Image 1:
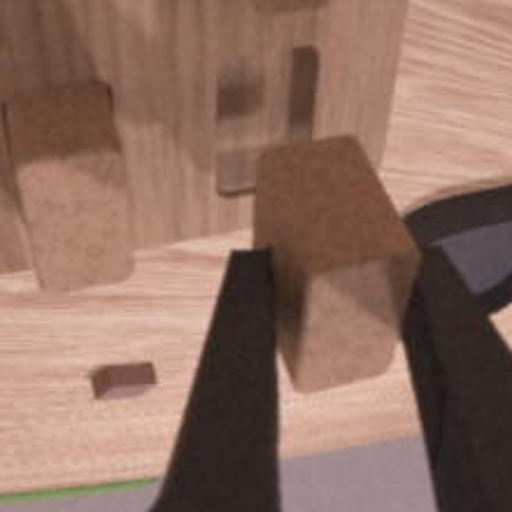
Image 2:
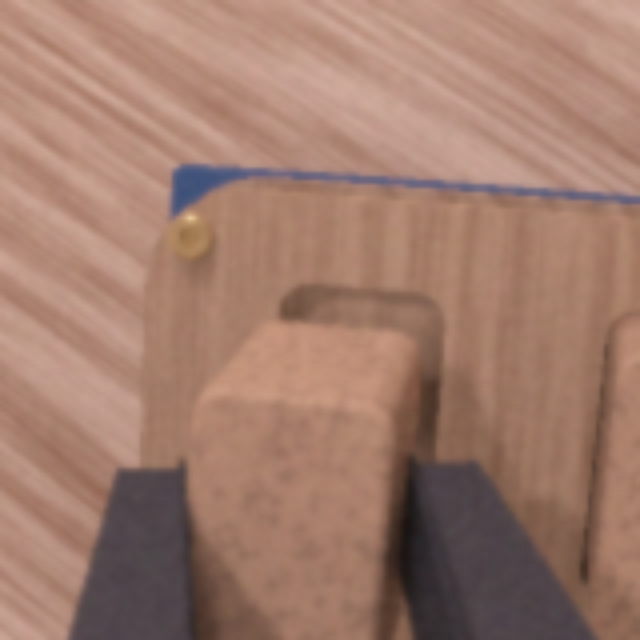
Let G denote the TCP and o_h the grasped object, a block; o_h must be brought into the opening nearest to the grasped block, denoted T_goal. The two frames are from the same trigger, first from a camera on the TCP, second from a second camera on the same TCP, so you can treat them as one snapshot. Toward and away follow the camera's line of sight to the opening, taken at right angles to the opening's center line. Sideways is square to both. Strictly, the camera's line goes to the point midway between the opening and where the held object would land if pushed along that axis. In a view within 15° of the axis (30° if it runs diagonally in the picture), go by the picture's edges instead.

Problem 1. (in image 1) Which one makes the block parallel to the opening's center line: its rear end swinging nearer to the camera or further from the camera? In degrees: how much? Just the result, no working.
0°

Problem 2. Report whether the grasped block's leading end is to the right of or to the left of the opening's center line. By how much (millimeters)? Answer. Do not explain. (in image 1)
0 mm

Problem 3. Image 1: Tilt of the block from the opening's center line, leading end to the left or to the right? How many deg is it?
0°

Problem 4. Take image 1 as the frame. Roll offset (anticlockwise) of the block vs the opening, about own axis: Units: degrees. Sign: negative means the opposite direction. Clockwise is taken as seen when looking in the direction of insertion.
0

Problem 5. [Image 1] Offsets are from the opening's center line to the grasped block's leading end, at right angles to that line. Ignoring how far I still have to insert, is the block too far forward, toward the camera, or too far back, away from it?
It's too far back.

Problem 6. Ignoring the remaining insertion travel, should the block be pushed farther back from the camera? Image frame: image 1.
No.
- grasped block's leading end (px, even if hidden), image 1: [300, 210]
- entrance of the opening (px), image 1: [265, 126]
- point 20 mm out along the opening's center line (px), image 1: [300, 202]
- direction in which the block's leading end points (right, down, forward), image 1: [-0.28, -0.66, 0.70]
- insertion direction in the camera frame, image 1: [-0.28, -0.66, 0.70]
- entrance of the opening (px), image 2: [354, 435]
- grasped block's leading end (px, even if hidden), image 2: [328, 481]
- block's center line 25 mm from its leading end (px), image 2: [284, 573]
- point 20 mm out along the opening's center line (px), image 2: [327, 492]
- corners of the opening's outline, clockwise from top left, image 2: [280, 281], [447, 294], [424, 582], [266, 565]
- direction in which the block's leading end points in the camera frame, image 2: [0.27, -0.21, 0.94]
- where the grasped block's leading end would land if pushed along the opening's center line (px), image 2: [355, 423]
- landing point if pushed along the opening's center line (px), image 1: [265, 132]

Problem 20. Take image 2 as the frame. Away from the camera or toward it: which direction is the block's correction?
Away from the camera.

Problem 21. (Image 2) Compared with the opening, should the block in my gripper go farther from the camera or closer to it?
It should go farther from the camera.
